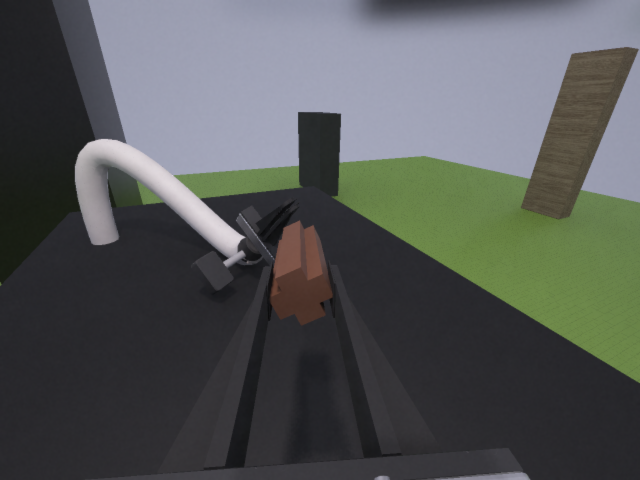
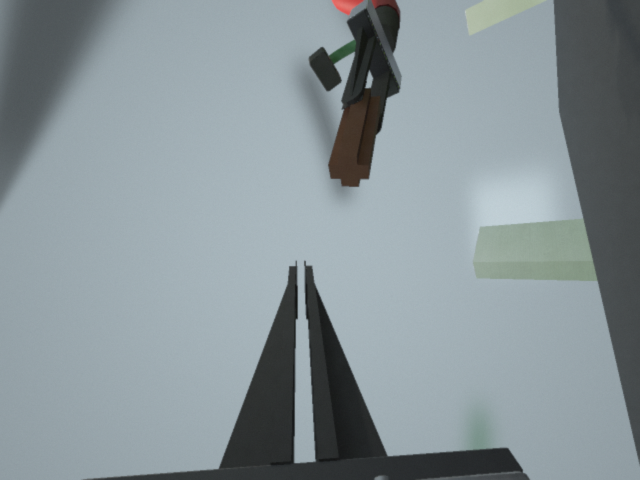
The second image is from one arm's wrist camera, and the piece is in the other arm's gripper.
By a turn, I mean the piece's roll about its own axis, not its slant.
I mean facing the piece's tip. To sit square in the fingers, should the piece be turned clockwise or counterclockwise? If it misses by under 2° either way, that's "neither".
Counterclockwise
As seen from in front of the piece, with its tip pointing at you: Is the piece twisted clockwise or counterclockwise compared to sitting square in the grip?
Clockwise
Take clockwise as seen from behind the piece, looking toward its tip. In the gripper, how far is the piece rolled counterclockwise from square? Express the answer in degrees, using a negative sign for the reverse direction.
24
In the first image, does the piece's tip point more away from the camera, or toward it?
Away
